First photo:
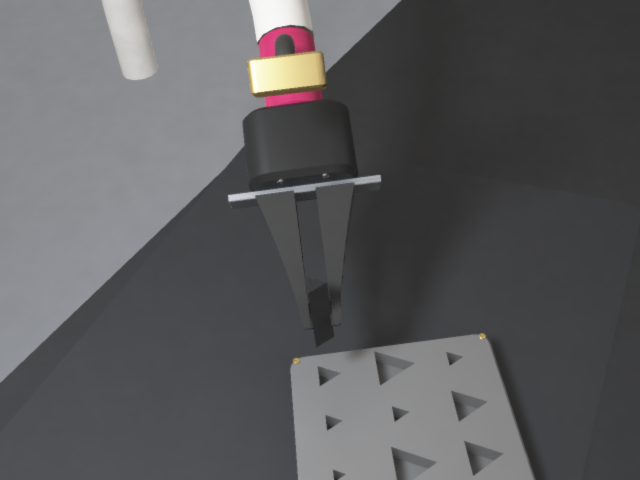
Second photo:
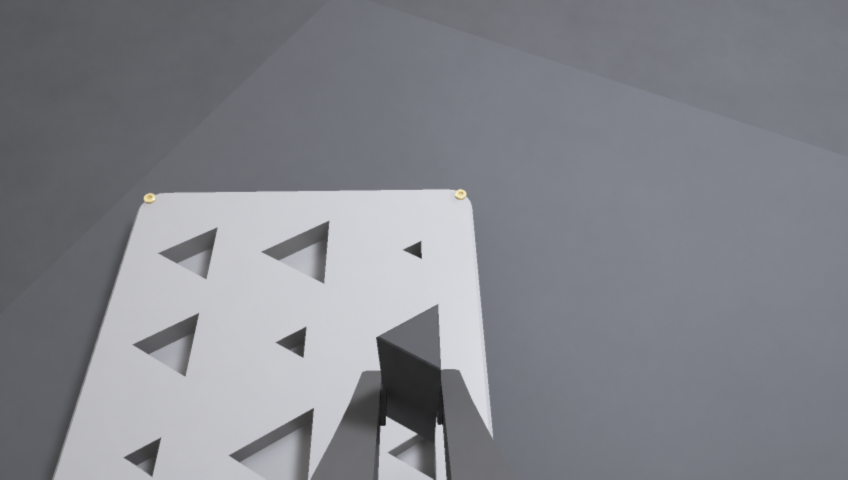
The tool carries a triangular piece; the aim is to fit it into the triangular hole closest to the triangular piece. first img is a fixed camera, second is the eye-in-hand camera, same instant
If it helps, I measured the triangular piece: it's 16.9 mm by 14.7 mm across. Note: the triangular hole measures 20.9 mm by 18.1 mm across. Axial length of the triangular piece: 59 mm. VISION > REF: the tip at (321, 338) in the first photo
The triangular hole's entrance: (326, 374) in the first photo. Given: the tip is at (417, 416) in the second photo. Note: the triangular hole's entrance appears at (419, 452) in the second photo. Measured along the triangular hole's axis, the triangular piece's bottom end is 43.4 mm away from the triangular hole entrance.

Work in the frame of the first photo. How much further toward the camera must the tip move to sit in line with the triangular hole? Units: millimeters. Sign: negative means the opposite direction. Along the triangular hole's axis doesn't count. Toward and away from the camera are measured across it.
0.2

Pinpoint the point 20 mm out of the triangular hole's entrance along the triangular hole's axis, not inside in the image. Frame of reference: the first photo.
(323, 358)

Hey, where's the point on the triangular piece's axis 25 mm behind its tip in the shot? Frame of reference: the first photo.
(318, 316)

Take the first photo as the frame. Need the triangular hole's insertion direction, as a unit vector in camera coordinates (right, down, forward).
[0.10, 0.75, 0.66]

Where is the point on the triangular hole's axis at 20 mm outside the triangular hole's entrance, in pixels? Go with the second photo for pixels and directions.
(419, 437)

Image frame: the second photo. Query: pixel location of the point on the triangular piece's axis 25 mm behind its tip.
(417, 388)

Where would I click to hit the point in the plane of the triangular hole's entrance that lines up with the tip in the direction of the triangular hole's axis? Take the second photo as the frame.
(417, 452)

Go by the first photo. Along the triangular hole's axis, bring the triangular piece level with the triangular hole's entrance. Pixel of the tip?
(327, 374)

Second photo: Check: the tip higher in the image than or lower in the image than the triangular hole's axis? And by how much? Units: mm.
Lower, 0.2 mm
